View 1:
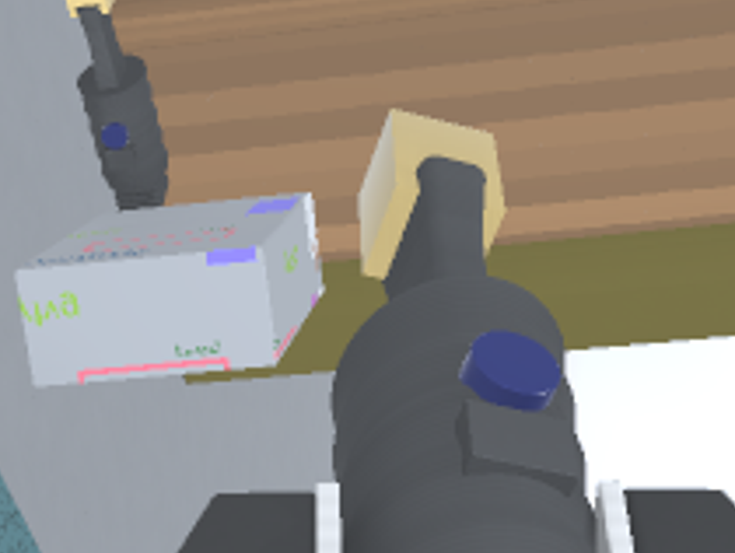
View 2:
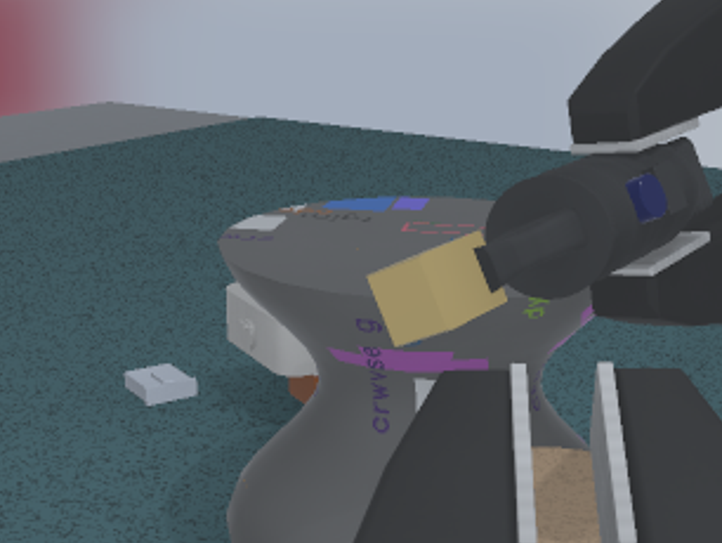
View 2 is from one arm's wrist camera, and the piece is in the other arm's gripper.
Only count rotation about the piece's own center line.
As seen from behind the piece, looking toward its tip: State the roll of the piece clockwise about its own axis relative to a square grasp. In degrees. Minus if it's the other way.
+16.6
